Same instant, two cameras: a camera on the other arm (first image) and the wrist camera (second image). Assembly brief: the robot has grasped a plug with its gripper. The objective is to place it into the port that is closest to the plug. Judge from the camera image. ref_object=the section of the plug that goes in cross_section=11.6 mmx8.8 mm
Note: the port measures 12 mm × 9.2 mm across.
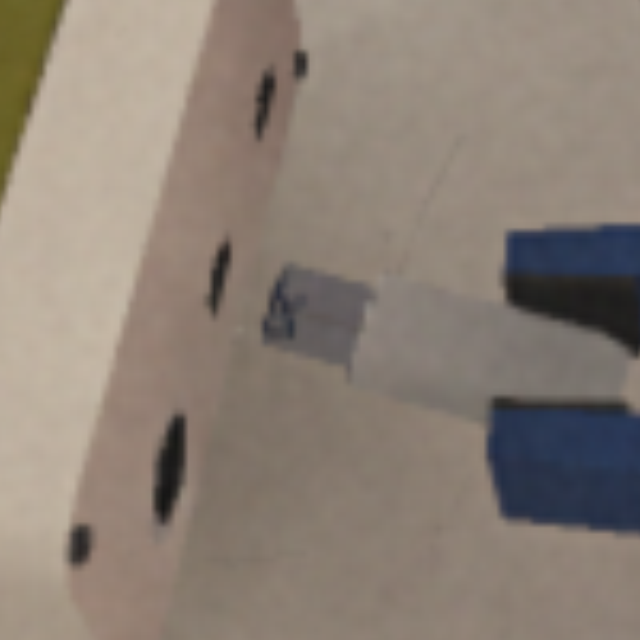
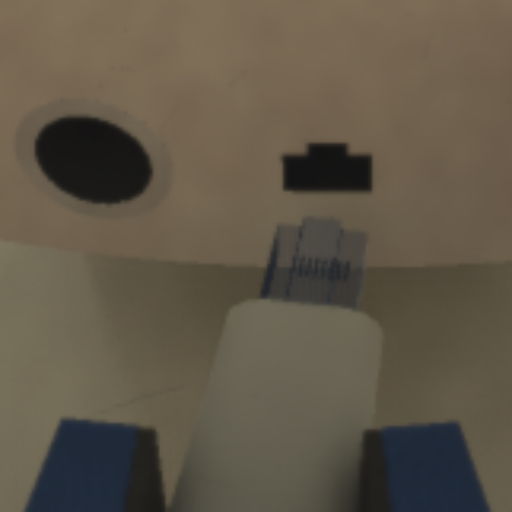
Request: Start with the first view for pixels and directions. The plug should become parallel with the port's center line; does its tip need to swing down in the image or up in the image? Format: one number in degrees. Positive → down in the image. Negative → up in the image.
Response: 8
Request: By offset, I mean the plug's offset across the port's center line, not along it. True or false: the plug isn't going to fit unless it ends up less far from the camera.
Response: True
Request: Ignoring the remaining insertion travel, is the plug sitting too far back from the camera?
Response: Yes.
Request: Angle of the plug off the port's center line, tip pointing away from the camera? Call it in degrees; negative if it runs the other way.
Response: -3
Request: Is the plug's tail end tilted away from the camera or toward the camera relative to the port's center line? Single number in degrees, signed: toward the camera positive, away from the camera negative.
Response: -3
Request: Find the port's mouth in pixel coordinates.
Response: (220, 277)
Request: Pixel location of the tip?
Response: (273, 303)
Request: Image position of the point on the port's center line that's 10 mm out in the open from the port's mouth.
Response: (283, 285)
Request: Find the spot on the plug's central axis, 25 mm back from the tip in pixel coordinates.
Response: (426, 345)
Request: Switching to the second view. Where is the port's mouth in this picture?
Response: (327, 173)
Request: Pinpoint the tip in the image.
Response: (322, 241)
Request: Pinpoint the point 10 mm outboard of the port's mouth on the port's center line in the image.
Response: (324, 222)
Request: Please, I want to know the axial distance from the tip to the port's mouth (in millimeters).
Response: 8.0
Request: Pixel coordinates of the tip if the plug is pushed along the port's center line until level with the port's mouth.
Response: (325, 203)
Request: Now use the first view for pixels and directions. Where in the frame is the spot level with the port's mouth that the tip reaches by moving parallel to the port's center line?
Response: (224, 296)
